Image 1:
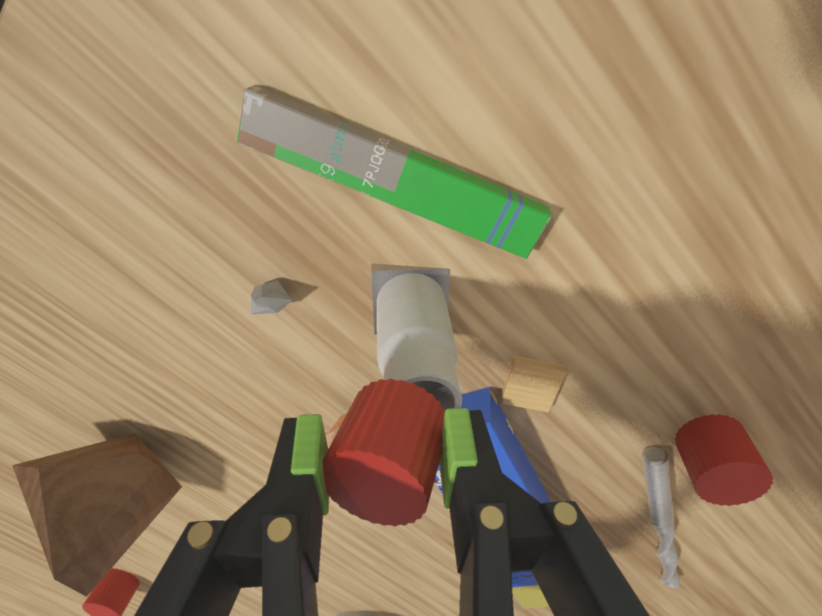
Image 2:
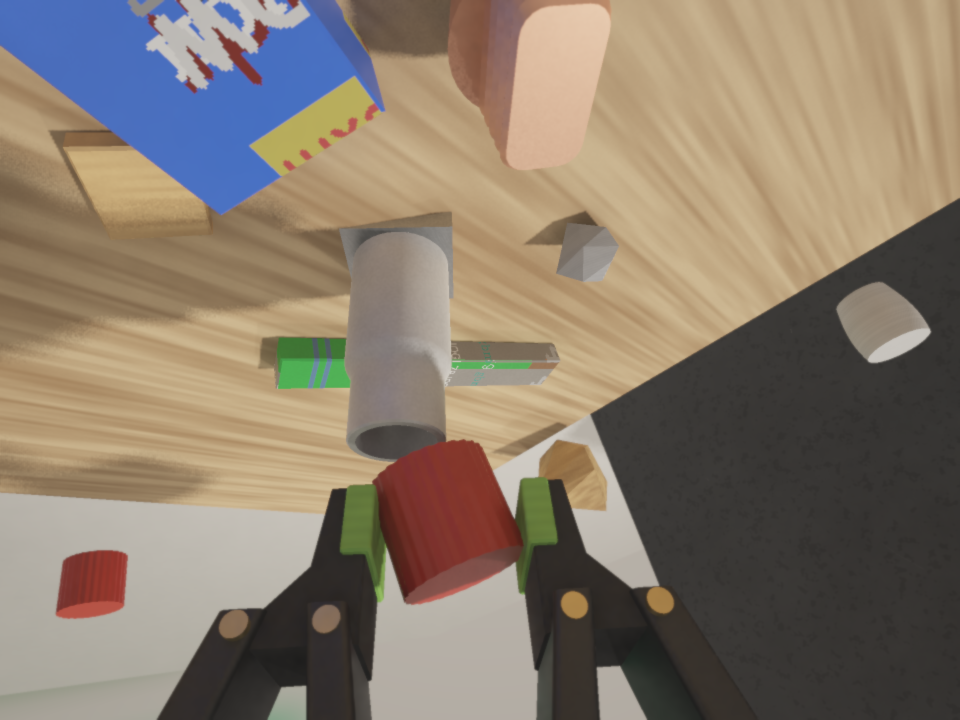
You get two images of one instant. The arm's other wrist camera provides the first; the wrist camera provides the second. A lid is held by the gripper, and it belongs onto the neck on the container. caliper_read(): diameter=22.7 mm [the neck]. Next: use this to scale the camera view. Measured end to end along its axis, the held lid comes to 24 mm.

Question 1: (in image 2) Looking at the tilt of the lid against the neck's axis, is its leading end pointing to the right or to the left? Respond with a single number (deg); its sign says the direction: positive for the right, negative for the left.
-19

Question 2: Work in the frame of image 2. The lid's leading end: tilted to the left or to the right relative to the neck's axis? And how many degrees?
Left, 19°

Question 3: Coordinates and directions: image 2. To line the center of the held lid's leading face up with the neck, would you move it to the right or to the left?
Left

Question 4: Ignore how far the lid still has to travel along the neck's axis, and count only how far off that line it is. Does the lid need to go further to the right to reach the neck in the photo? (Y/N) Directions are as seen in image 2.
N

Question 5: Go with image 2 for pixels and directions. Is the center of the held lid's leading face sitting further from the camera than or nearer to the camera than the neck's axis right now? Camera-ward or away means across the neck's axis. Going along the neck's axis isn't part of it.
Further

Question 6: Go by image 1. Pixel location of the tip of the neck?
(423,404)

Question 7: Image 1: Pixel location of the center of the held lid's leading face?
(400,416)

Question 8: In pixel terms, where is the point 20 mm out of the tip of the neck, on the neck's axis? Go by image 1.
(430,460)

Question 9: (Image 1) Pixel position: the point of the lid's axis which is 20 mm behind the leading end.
(377,475)

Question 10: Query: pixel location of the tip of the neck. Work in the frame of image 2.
(396,443)

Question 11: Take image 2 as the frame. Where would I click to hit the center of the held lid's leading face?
(427,471)

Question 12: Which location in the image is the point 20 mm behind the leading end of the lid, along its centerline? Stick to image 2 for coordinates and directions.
(459,555)

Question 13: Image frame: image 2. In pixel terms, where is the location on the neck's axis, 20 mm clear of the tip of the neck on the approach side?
(394,531)

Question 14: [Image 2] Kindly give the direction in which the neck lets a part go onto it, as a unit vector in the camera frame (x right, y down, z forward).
[-0.06, -0.84, 0.53]

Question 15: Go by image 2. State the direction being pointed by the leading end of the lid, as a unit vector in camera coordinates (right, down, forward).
[-0.38, -0.79, 0.49]

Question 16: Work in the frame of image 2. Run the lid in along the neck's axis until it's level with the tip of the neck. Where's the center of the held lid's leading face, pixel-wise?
(427,446)

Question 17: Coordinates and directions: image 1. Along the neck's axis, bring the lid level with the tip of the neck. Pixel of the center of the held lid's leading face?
(399,400)

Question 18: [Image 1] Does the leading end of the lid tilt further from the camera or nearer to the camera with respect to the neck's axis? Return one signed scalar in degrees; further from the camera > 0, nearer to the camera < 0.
1

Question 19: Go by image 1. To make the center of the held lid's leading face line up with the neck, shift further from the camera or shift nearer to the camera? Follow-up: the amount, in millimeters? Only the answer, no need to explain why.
Further, 3 mm

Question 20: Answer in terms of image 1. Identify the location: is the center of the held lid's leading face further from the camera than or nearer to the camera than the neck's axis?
Nearer

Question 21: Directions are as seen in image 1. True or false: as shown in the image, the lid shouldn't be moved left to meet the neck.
True

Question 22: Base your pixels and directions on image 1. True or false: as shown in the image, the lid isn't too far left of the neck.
False

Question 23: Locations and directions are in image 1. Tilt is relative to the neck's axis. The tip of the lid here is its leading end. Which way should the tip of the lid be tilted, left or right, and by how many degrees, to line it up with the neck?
Left, 19 degrees

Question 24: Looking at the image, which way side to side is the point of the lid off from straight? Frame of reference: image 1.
Right
